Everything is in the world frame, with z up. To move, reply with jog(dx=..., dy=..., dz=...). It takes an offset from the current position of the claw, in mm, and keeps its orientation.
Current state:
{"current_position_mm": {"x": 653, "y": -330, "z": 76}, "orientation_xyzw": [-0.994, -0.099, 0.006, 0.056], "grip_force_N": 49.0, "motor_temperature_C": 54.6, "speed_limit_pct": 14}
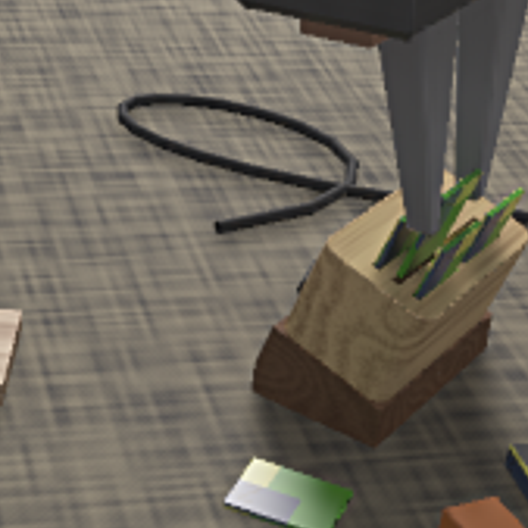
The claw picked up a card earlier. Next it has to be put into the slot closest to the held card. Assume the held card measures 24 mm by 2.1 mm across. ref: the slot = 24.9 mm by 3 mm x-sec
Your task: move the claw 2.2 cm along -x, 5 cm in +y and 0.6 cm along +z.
jog(dx=-22, dy=50, dz=6)

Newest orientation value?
[-0.994, -0.099, 0.006, 0.056]
